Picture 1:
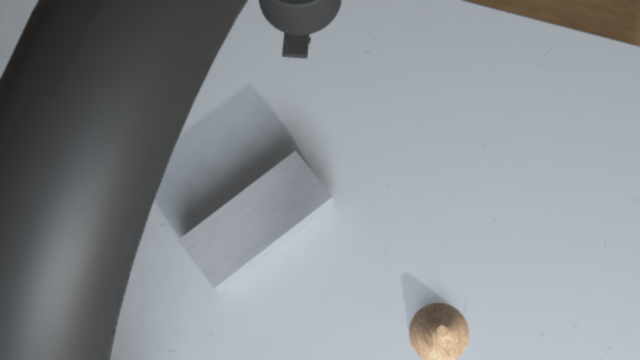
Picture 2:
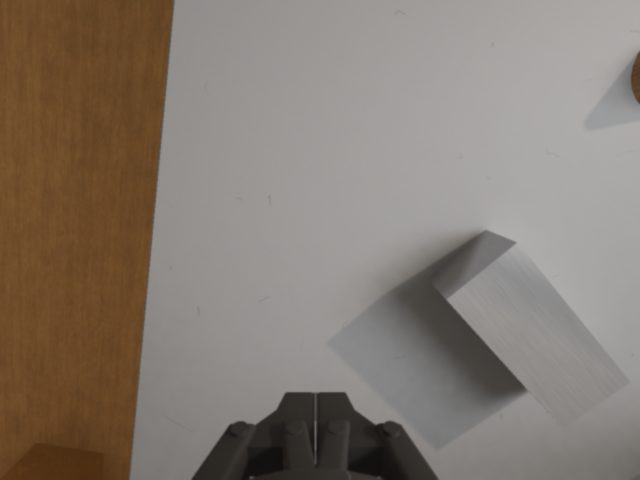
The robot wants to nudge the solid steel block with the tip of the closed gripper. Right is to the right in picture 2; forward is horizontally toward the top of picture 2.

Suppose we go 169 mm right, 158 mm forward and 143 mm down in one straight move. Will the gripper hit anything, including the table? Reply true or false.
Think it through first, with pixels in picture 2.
Path of the gripper's tip: [315, 405] to [578, 33]
Height above the table: 132 mm to -12 mm
After 251 mm, a finger hits the table at [570, 40].
Answer: true
